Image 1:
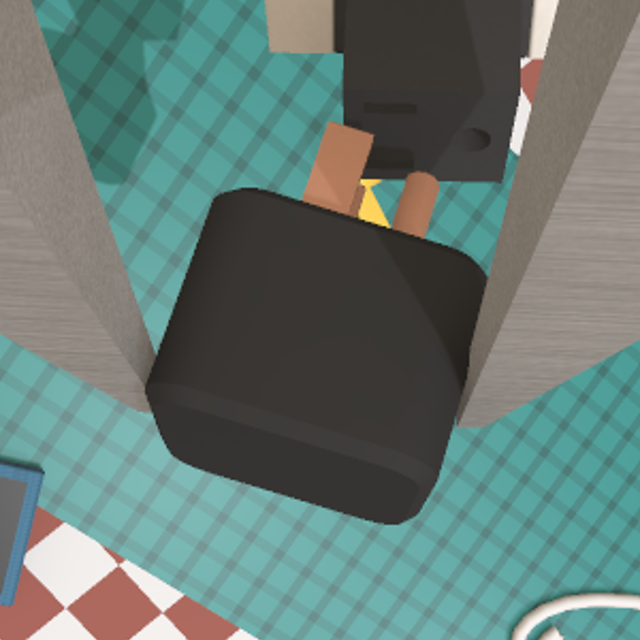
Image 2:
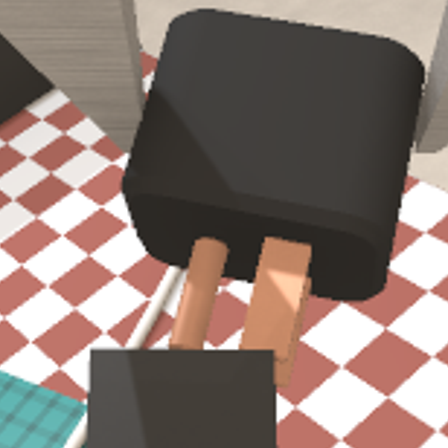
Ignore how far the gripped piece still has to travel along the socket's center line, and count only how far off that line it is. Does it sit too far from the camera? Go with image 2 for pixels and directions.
Yes.
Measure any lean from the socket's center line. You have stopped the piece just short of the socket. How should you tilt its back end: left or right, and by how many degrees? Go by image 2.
Left, 14°
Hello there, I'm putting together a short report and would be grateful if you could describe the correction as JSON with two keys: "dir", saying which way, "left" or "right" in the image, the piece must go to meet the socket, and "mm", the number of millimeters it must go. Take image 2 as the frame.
{"dir": "left", "mm": 6}
